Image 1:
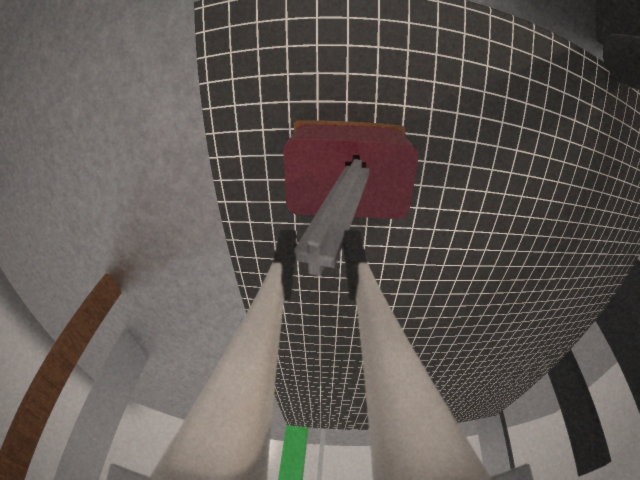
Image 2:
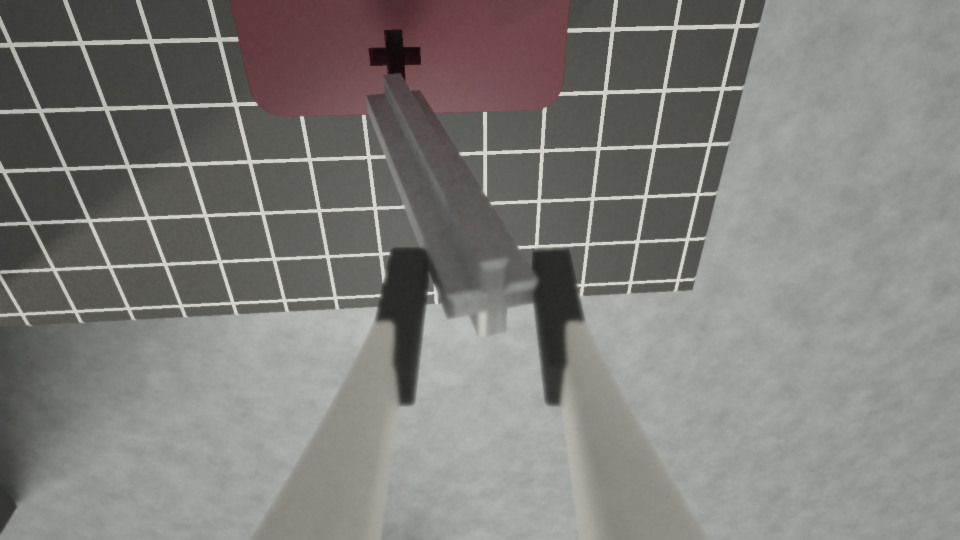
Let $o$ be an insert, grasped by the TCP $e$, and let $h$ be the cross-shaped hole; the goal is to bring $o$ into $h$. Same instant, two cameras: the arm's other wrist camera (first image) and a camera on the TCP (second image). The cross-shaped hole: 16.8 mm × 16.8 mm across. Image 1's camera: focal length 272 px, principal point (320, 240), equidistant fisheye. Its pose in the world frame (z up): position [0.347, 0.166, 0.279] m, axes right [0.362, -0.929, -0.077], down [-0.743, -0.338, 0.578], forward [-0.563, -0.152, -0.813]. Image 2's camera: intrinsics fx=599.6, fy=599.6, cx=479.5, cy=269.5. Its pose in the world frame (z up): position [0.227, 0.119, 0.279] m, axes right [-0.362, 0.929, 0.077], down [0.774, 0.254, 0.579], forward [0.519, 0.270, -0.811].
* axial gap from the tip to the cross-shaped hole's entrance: 26 mm
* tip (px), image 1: (357, 170)
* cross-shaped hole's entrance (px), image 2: (395, 56)
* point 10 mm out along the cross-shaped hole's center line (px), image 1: (356, 169)
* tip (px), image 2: (393, 99)
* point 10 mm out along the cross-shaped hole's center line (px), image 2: (393, 65)
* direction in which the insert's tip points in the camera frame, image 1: [0.28, -0.55, 0.78]
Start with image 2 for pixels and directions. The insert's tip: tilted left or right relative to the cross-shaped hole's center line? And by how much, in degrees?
left, 12°
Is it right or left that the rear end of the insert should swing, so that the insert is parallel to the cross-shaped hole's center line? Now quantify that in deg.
left, 12°
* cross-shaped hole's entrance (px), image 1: (355, 165)
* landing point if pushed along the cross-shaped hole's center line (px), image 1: (356, 158)
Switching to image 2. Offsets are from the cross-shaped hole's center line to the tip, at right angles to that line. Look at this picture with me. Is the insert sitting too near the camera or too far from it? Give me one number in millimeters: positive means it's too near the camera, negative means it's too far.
-5 mm
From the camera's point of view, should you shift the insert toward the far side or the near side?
The near side
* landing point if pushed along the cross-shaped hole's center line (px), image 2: (396, 73)
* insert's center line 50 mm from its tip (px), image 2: (429, 172)
